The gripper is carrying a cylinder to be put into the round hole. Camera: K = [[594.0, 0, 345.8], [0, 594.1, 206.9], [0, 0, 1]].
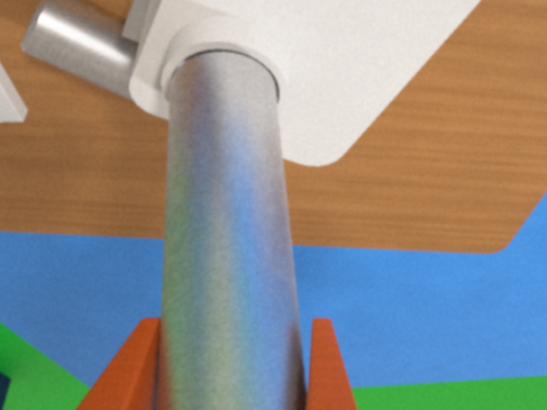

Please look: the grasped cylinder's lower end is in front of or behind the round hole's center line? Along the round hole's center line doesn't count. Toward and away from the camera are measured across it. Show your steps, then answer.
Tip at (223, 88), round hole at (225, 91)
Gap along the axis ≈ 2.9 mm
Pushed straight in, it lands at (224, 81)
Its miss has a component of 9.9 px toward the viewer
Scale that way ≈ 2.39 px/mm
Offset = 9.9 / 2.39 = 4.1 mm
So: In front

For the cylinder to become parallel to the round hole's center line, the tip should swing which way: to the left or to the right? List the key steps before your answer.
Tip at (223, 88)
50 mm back along its center line: (228, 227)
If it were straight, that would be at (207, 228)
The difference has a component of 20.0 px to the right
At about 4.06 px/mm, that's 20.0 / 4.06 = 4.9 mm
Its tail end leans asin(4.9 / 50) = 6° that way, so its tip points to the left
So: Right

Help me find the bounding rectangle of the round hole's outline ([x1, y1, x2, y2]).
[170, 49, 279, 127]

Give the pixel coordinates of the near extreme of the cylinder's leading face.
(227, 53)

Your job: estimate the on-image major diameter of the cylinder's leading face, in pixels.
91 px

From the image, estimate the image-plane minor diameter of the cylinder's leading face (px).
66 px

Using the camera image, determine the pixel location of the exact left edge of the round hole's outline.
(170, 83)

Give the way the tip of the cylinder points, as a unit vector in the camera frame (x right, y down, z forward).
[-0.14, -0.81, 0.56]
